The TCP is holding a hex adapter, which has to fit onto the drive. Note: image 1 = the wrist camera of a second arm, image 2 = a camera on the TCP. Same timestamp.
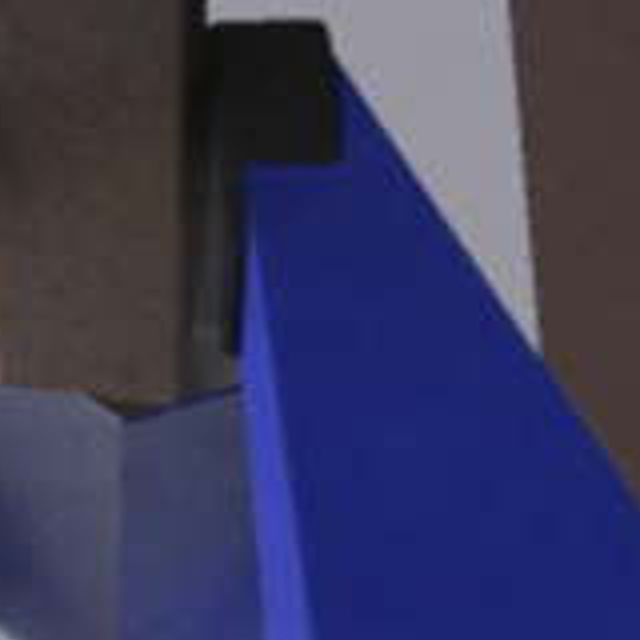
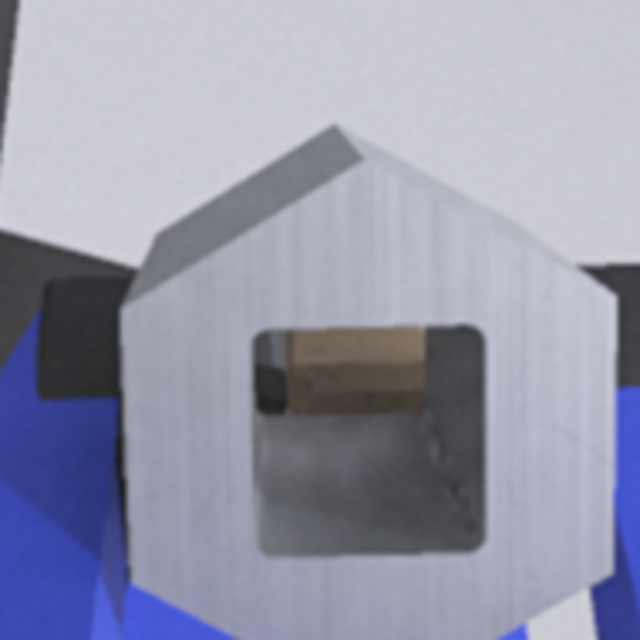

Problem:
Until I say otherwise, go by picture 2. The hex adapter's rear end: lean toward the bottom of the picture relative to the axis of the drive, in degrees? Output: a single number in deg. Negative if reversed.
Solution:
3
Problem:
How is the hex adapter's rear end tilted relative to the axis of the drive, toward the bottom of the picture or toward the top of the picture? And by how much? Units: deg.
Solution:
3 degrees down
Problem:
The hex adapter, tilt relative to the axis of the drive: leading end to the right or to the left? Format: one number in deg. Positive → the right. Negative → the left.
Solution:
-1
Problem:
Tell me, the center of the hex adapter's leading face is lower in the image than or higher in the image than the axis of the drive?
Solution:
Higher
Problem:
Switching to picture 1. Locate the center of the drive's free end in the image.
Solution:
(100, 334)
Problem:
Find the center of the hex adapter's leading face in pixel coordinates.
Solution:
(153, 246)
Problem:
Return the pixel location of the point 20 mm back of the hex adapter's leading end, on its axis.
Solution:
(147, 408)
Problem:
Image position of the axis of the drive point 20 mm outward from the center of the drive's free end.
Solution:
(106, 485)
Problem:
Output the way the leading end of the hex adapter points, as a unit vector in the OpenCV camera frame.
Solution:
[-0.03, -0.66, -0.75]
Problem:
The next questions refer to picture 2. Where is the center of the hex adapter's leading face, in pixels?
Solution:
(337, 330)
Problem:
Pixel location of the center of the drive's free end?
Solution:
(369, 446)
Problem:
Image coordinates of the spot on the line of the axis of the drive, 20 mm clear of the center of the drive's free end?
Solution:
(380, 494)
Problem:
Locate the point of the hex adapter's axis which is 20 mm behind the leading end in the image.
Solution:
(350, 376)
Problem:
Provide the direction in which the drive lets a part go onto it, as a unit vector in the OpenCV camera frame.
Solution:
[0.06, -0.15, 0.99]
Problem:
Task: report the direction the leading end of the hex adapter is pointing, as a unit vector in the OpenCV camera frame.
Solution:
[0.04, -0.20, 0.98]
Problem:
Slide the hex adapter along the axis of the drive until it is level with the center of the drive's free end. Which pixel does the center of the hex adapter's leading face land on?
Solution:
(337, 328)
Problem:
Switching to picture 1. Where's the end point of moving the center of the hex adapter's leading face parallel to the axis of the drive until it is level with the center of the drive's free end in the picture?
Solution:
(153, 231)
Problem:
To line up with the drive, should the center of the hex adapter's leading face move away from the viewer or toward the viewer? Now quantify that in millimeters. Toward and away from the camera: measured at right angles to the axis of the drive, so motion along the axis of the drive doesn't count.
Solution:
8.8 mm toward
